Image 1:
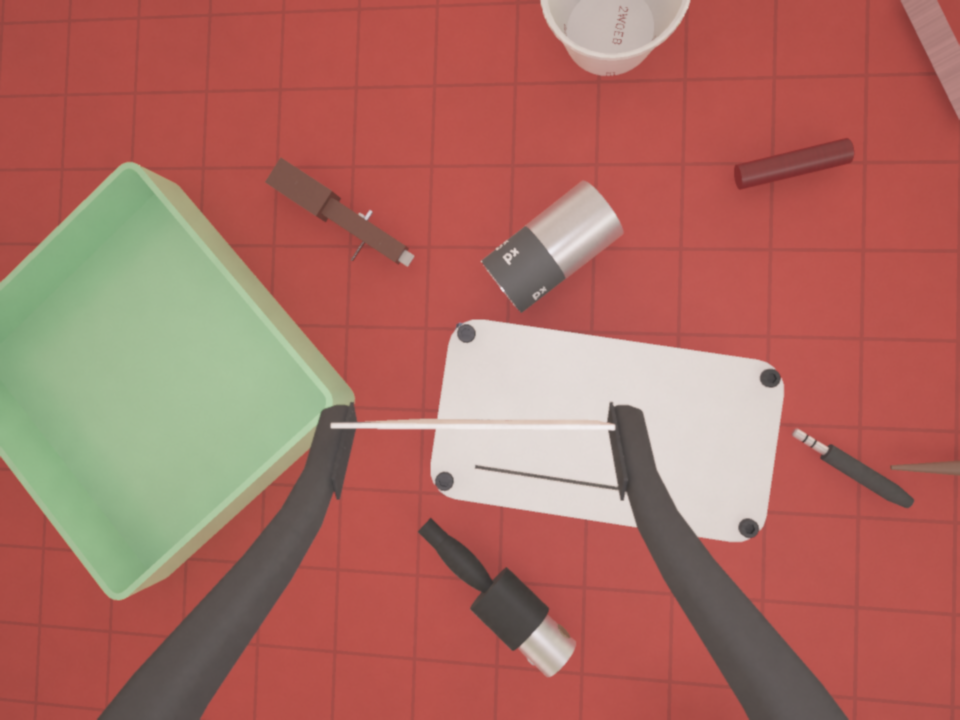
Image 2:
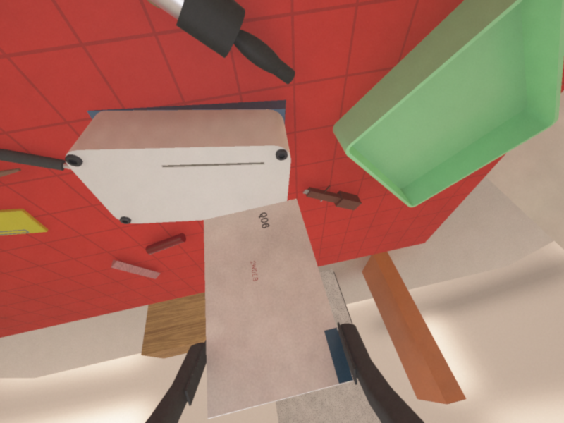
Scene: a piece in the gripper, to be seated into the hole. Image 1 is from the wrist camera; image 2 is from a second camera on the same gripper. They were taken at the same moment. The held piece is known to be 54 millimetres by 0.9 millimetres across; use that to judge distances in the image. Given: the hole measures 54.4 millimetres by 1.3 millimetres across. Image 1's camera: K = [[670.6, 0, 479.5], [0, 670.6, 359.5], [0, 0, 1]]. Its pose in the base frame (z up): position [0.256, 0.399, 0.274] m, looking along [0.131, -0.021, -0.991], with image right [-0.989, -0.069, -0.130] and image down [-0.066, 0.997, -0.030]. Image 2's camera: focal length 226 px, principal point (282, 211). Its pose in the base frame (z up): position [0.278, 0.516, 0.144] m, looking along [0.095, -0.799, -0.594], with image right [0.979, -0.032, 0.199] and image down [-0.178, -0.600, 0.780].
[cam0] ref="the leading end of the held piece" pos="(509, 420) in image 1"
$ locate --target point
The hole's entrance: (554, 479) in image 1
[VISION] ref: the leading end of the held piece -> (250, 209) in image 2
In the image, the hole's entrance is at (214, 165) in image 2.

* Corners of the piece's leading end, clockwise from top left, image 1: (429, 419), (591, 419), (591, 422), (429, 421)
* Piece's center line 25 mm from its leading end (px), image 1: (501, 421)
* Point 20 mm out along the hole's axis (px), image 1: (559, 489)
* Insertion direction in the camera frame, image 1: [0.03, 0.02, 1.00]
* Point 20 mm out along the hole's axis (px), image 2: (211, 191)
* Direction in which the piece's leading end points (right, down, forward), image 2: [-0.21, -0.81, 0.55]
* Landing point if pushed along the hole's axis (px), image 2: (250, 187)
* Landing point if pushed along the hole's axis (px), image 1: (508, 416)
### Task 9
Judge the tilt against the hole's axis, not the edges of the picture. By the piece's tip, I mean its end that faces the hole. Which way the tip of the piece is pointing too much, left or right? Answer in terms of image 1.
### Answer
It points too much to the right.
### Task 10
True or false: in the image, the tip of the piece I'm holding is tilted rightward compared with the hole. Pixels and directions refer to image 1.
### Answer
True
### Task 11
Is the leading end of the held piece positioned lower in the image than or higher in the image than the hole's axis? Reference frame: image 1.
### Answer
Higher
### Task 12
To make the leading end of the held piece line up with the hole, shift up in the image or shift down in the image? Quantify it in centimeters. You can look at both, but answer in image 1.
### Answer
Down, 2.10 cm
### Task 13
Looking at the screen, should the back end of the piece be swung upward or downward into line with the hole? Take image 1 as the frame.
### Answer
downward
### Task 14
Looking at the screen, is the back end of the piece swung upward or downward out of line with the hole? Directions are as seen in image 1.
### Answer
upward
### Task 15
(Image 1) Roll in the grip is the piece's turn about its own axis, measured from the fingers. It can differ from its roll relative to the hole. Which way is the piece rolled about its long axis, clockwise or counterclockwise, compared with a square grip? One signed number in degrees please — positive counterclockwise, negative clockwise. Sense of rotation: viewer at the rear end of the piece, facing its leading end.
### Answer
0
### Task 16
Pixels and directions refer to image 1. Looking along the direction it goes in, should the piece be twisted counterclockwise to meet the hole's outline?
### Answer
No.
